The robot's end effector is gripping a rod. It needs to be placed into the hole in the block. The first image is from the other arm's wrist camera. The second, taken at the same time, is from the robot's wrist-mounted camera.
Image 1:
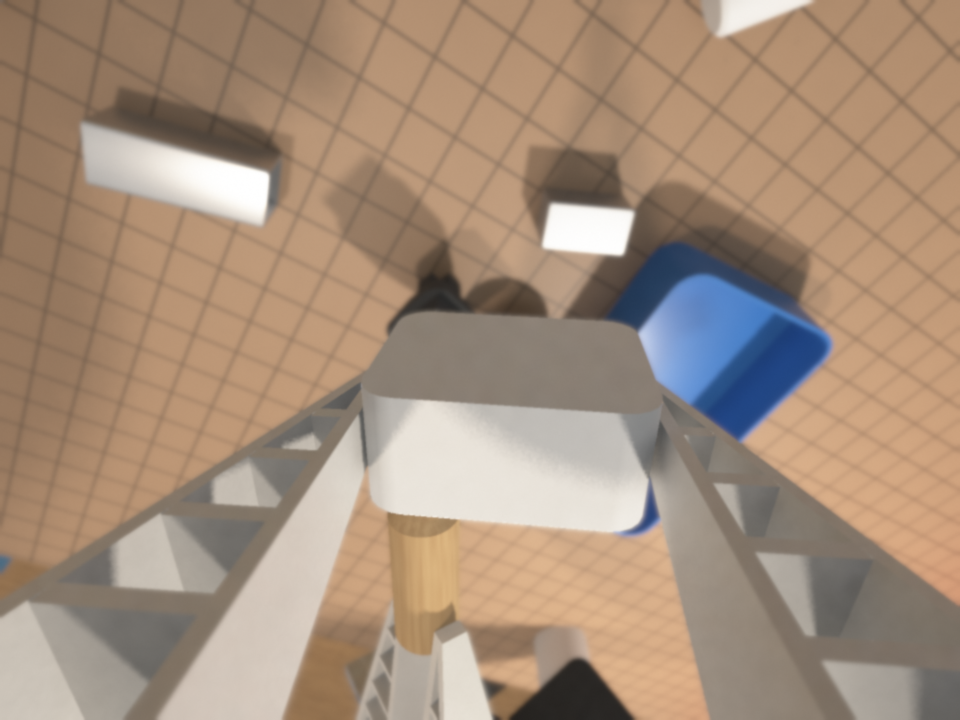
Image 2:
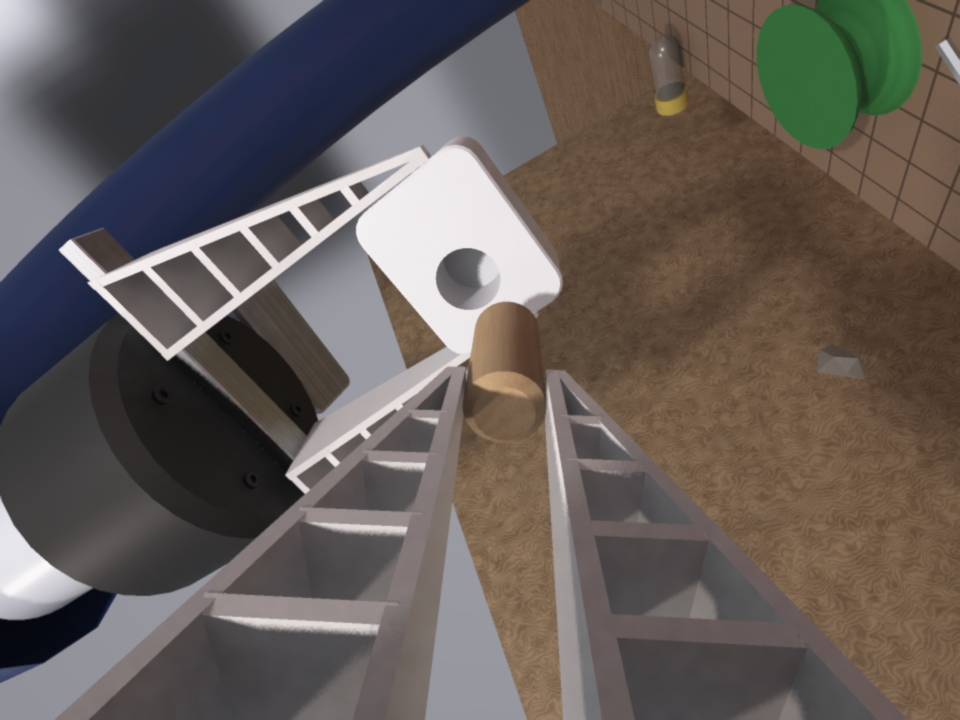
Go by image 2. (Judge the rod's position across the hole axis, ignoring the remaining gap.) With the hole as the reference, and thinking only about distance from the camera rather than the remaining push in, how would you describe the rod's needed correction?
Closer to the camera
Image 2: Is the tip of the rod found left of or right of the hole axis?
Right
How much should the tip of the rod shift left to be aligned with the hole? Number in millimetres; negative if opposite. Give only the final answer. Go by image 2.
10.9
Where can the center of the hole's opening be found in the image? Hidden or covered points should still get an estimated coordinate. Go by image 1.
(479, 462)
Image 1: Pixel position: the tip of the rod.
(423, 504)
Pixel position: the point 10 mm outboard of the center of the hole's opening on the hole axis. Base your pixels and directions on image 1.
(478, 505)
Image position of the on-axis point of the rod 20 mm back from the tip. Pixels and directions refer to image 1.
(425, 576)
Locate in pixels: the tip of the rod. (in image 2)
(506, 328)
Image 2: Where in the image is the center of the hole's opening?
(467, 279)
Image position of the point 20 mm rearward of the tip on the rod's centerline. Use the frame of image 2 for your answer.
(505, 367)
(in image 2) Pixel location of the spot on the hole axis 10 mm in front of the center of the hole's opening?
(464, 293)
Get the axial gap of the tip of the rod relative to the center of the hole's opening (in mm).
14.1
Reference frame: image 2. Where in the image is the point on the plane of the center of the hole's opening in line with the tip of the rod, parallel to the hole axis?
(507, 306)
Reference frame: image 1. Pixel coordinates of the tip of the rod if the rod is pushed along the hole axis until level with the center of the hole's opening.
(421, 446)
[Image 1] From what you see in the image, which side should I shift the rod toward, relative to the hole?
The right
